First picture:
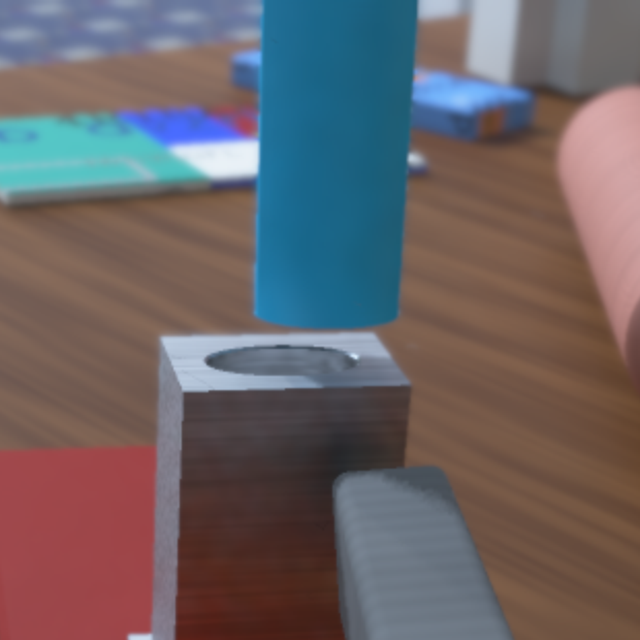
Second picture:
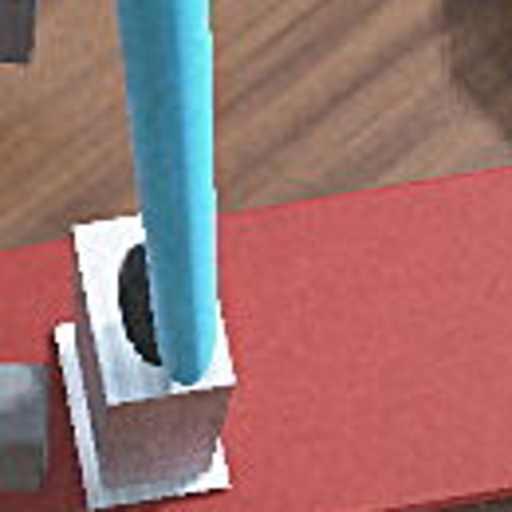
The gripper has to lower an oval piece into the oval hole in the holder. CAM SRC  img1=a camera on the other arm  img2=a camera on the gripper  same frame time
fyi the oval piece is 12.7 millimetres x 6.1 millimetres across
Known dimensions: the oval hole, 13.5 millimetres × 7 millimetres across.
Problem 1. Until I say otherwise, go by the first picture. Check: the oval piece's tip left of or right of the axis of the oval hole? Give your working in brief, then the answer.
Leading end at (326, 314), oval hole at (282, 360)
Gap along the axis ≈ 3.3 mm
Pushed straight in, it lands at (324, 349)
Its miss has a component of 40.4 px right
Scale that way ≈ 11.4 px/mm
Offset = 40.4 / 11.4 = 3.5 mm
Answer: right

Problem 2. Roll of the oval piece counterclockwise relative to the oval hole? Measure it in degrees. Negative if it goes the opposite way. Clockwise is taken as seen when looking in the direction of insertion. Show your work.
Across its leading end, its midline runs from (256, 313) to (397, 315)
Matched to the oval hole, that would run from (257, 318) to (395, 309)
So it's rolled about 11° clockwise
Answer: -11

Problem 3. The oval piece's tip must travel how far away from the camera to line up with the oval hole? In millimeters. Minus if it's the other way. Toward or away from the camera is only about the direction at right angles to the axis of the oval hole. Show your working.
The first picture: leading end at (326, 314), oval hole at (282, 360)
The second picture: leading end at (186, 326), oval hole at (153, 303)
Let g be the gap along the axis, d the offset away from the first picture's camera, and s the offset to the right in the first picture
s ≈ 3.5 mm
In the first picture it looks 4.2 mm out along the axis: 0.94 g + 0.35 d = 4.2
In the second picture it looks 3.5 mm across the axis (right is positive): 1.0 d + 0.06 s = 3.5
Solving: g = 3.2 mm, d = 3.3 mm
Answer: -3.3

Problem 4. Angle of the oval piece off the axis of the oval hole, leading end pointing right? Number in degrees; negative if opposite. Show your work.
Leading end at (326, 314)
20 mm back along its center line: (336, 91)
If it were straight, that would be at (342, 86)
The difference has a component of 6.3 px left
At about 12.13 px/mm, that's 6.3 / 12.13 = 0.5 mm
Its back end leans asin(0.5 / 20) = 1° that way, so its leading end points right
Answer: 1

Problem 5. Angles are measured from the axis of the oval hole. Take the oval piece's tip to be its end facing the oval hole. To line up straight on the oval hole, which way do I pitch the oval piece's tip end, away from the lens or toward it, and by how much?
Toward the lens, 6°
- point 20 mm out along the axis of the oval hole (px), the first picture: (296, 132)
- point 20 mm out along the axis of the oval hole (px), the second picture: (163, 217)
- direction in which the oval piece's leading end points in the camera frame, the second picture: [0.09, 0.27, 0.96]
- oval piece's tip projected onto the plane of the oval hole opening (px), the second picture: (184, 338)

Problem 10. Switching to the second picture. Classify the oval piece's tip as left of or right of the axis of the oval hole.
right

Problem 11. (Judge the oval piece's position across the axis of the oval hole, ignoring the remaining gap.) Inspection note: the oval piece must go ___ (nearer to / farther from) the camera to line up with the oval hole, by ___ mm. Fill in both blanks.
Farther from, 3.2 mm

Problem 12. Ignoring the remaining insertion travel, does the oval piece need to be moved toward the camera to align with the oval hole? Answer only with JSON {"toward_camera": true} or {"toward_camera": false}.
{"toward_camera": false}
